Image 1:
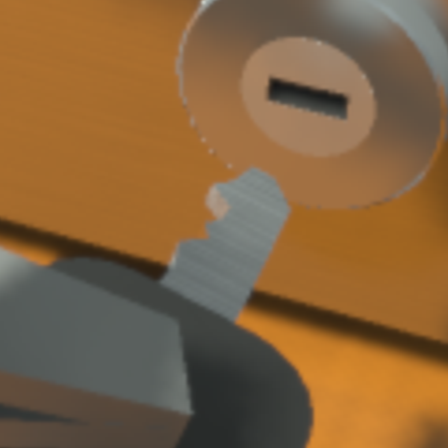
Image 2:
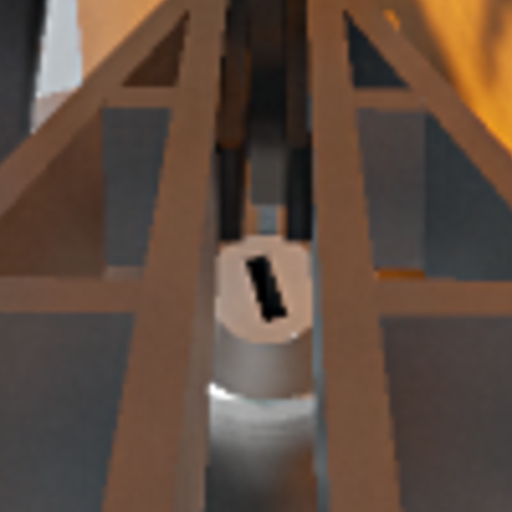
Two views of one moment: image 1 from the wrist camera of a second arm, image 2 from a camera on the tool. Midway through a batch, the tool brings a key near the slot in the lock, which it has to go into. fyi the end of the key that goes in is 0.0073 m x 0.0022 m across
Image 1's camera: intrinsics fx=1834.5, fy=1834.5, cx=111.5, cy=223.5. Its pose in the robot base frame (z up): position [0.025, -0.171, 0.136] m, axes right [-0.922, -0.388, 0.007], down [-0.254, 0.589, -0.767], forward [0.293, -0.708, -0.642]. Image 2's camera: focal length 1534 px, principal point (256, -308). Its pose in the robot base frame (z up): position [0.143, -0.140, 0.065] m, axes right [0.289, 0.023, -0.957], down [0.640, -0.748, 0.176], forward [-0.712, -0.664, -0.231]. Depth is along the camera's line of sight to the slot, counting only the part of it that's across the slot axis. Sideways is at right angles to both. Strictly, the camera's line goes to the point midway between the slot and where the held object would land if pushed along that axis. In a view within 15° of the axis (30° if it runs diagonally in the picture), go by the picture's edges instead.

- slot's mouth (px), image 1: (307, 97)
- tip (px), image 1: (259, 181)
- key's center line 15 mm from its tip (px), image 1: (205, 282)
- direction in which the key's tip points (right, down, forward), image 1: [0.36, -0.58, 0.73]
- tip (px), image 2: (269, 226)
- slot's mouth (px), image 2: (266, 287)
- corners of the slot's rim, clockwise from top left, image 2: (244, 260), (267, 253), (288, 316), (264, 323)
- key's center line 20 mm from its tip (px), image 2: (268, 119)
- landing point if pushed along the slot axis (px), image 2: (266, 288)
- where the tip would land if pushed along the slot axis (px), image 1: (307, 97)
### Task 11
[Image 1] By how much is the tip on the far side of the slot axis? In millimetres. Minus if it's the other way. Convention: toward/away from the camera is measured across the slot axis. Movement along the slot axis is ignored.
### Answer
0
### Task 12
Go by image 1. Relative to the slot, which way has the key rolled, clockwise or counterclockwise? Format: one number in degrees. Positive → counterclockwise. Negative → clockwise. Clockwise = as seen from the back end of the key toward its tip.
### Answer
-17.6
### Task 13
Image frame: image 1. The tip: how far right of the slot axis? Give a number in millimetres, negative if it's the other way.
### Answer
0
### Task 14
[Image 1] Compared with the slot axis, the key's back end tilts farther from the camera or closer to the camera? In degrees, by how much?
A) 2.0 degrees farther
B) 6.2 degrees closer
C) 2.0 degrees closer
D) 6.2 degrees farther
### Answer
C
